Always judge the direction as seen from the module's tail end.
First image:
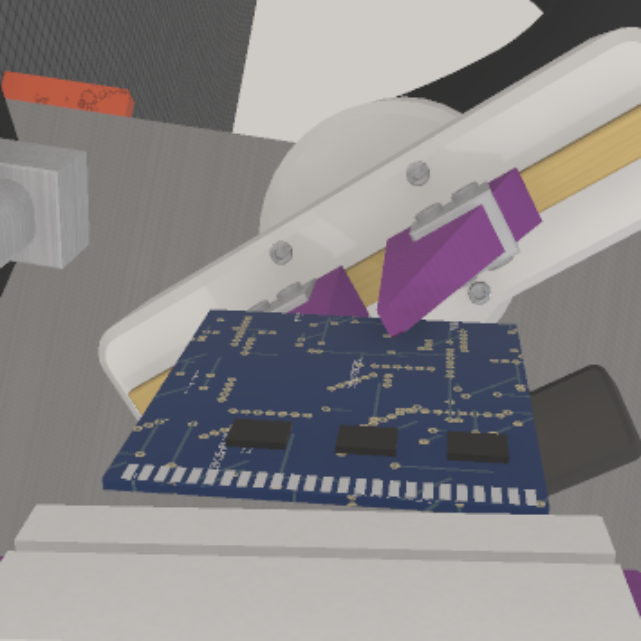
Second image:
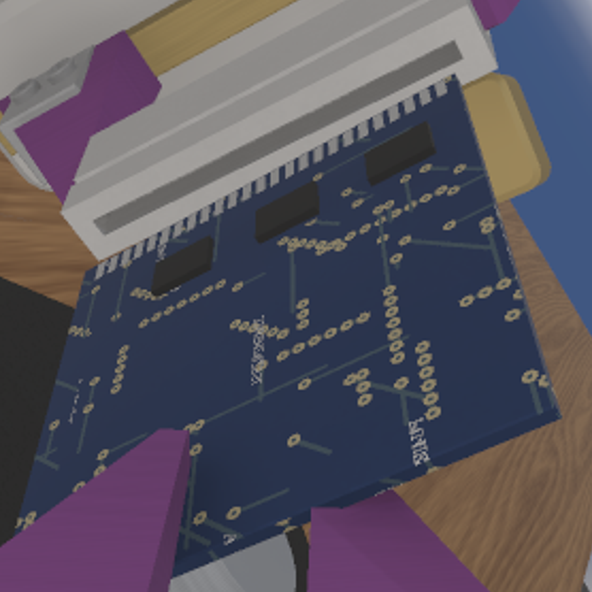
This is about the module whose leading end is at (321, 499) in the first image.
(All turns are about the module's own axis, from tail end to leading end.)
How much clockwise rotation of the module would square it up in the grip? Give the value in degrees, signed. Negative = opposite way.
31
